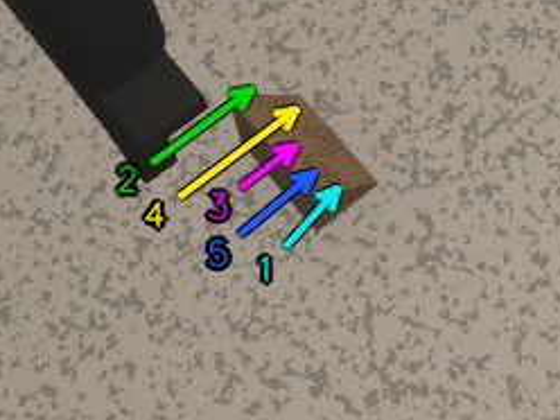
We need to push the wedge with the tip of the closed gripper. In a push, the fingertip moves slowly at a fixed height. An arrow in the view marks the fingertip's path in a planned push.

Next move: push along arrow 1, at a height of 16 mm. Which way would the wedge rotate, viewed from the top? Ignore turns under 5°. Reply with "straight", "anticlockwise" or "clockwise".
anticlockwise
